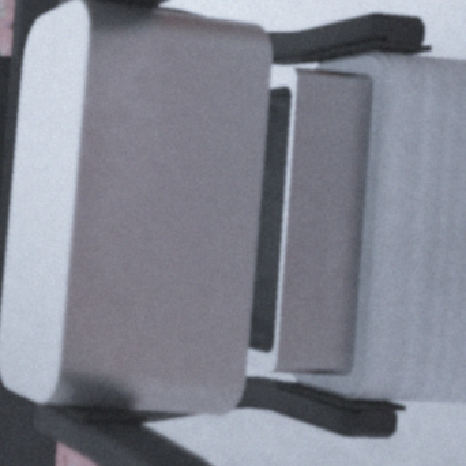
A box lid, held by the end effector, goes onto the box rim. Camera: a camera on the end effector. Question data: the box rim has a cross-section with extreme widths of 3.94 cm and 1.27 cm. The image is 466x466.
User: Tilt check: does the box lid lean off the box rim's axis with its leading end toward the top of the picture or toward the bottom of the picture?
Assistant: Down

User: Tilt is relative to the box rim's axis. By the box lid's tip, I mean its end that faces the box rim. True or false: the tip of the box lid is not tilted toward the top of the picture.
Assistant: True

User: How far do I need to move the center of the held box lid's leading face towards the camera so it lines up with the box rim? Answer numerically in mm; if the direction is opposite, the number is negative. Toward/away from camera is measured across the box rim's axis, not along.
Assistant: -11.1

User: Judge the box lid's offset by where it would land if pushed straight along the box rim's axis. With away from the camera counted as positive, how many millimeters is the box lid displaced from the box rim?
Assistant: -11.1 mm

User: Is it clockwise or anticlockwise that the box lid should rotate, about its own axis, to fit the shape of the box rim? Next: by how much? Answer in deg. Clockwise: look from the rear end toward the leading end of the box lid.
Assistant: 1.6° clockwise

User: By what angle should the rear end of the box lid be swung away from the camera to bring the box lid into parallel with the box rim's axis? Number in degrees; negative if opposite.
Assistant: 1.8

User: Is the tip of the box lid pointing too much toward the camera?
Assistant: No

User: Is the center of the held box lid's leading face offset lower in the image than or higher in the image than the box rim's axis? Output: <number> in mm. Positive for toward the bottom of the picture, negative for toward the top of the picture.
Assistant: 0.4

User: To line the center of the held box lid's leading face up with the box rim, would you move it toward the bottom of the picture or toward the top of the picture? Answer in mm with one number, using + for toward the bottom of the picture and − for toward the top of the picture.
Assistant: -0.4

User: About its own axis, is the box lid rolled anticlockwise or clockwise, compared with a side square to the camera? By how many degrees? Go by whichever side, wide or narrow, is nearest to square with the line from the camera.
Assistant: 3.2° anticlockwise

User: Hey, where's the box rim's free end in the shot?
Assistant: (258, 218)

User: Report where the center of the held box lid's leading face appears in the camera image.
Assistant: (213, 218)

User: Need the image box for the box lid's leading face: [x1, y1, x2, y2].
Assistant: [157, 15, 277, 423]

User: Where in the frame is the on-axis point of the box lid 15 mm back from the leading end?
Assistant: (96, 206)
